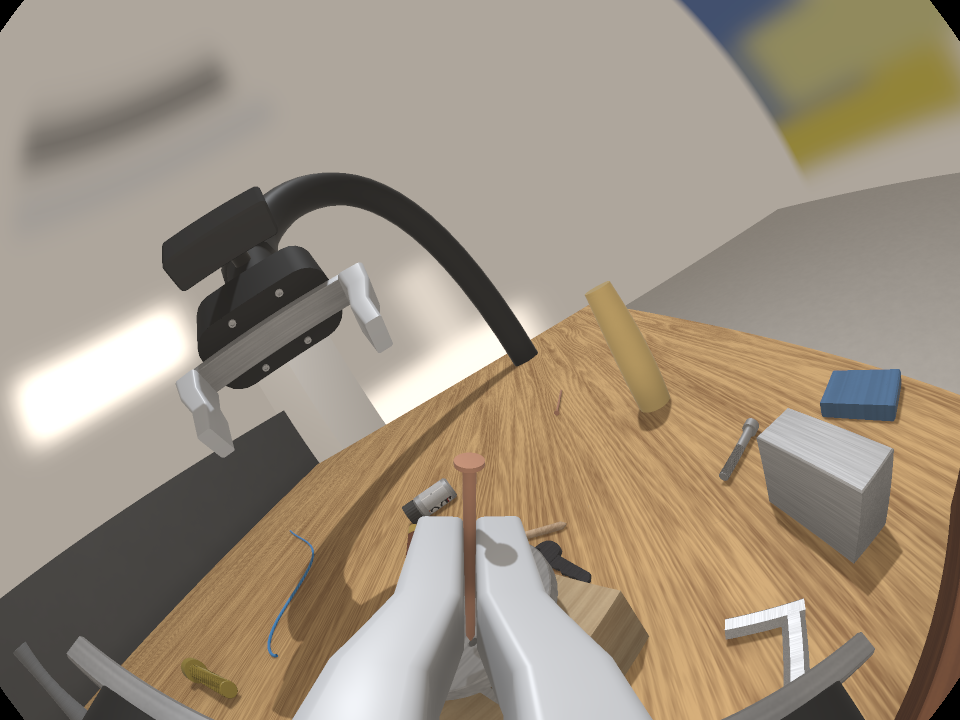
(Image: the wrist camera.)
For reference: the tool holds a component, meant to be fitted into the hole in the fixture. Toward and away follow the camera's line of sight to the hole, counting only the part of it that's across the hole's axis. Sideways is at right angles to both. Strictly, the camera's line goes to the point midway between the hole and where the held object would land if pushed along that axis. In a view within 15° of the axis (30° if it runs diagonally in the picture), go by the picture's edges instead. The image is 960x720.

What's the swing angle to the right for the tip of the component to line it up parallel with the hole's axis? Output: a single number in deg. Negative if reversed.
+21.1

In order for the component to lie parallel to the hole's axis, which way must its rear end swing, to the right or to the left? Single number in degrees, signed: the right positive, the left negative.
-21.1

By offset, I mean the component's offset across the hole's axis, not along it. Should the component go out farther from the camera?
Yes

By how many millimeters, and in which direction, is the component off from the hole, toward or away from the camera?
2.2 mm toward the camera

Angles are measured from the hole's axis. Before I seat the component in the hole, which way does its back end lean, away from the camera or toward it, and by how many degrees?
Toward the camera, by 25.7 degrees.

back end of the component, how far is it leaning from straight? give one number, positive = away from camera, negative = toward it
-25.7°
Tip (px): (470, 640)
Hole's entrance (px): (472, 641)
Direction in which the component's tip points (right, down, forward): [-0.01, 0.97, 0.26]
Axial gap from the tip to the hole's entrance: 2.8 mm
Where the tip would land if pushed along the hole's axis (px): (475, 645)
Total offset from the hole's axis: 2.2 mm
